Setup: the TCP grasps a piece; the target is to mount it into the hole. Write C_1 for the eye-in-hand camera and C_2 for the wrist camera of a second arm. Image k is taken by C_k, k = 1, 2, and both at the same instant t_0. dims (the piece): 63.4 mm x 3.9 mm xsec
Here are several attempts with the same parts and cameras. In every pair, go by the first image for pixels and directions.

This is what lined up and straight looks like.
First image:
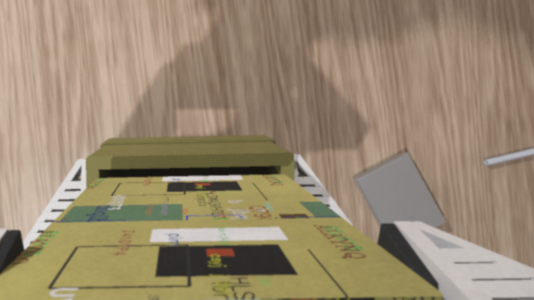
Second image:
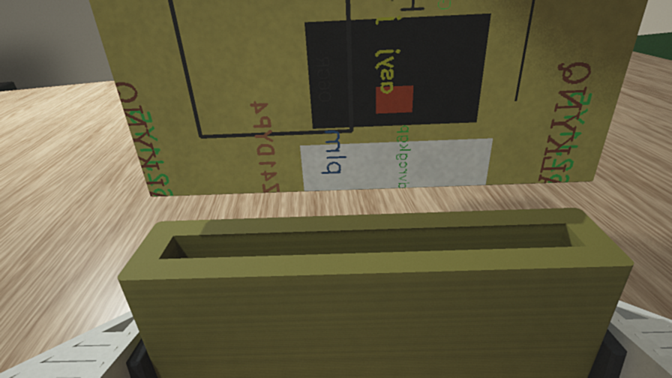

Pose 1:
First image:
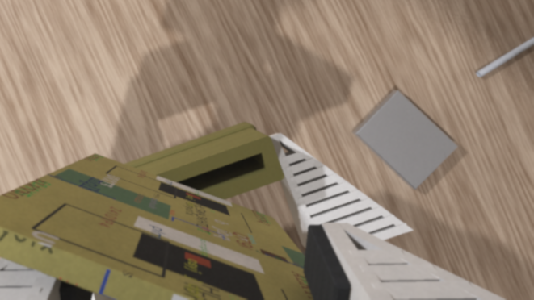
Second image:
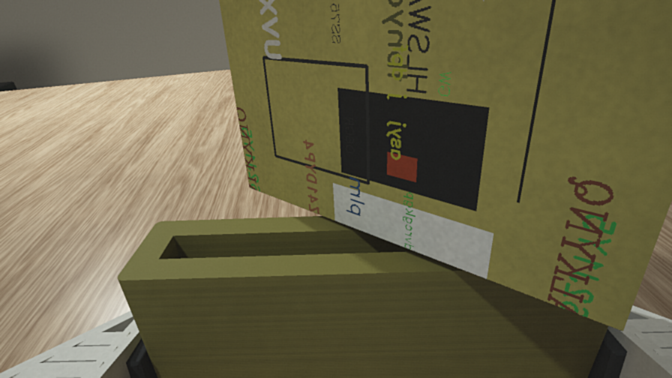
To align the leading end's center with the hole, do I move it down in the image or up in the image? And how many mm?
down, 1.2 mm
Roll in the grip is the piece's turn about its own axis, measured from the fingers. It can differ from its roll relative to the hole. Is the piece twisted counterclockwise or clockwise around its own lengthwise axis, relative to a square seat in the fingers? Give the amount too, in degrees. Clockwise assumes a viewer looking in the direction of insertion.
clockwise, 21 deg
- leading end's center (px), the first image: (181, 190)
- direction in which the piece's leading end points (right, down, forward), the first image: [0.04, 0.04, 1.00]

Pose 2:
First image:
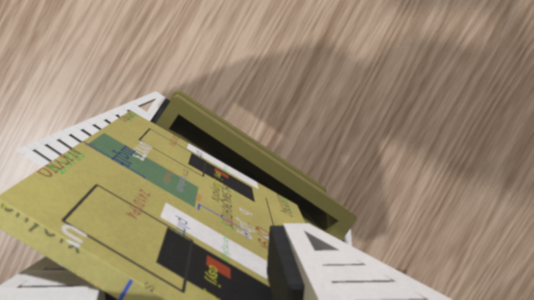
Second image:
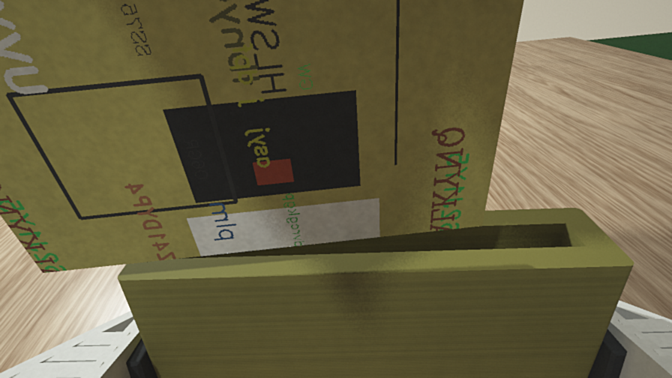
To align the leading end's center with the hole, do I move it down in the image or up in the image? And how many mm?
down, 5.0 mm
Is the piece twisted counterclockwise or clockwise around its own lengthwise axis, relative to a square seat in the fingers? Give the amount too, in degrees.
clockwise, 30 deg
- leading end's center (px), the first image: (209, 161)
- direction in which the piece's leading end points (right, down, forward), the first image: [0.12, -0.11, 0.99]

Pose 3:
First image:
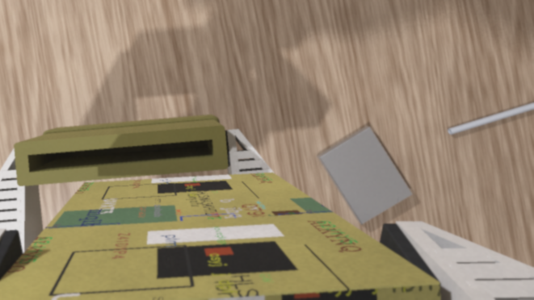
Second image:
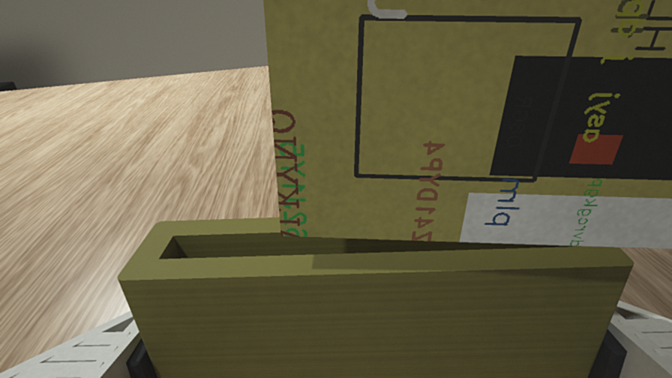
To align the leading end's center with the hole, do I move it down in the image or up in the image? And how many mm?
up, 8.0 mm
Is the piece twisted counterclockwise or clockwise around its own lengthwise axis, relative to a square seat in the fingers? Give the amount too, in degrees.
counterclockwise, 1 deg
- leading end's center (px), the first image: (179, 183)
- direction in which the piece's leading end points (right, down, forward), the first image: [-0.03, 0.00, 1.00]

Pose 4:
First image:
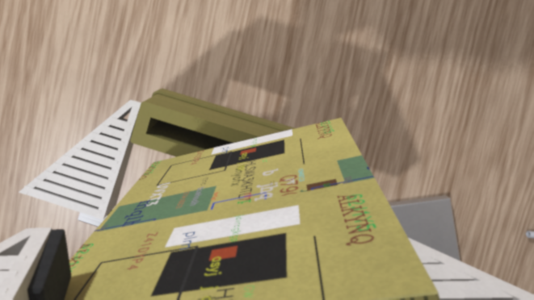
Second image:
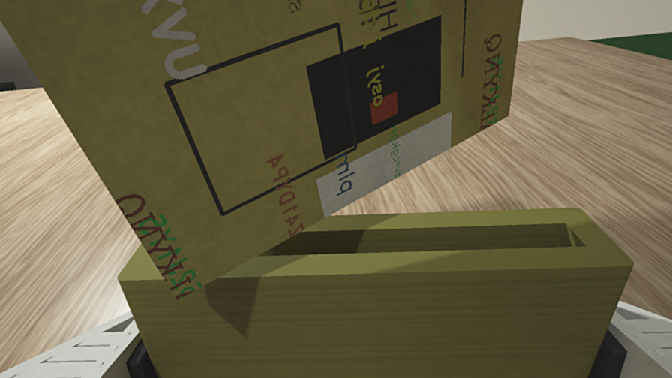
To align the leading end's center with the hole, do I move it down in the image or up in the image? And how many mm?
down, 3.8 mm
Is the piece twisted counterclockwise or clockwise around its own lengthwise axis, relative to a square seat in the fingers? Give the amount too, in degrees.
counterclockwise, 17 deg
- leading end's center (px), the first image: (242, 146)
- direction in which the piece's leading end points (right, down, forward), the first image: [0.24, -0.19, 0.95]

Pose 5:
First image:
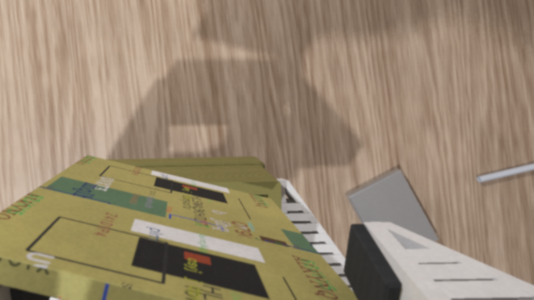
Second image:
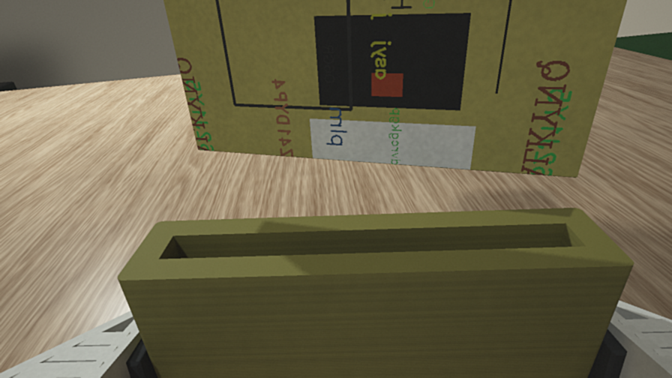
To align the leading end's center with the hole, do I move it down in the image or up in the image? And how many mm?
down, 10.2 mm
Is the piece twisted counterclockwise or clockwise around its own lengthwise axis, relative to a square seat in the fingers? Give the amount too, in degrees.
clockwise, 15 deg
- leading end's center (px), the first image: (177, 182)
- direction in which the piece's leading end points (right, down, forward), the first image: [0.02, 0.00, 1.00]
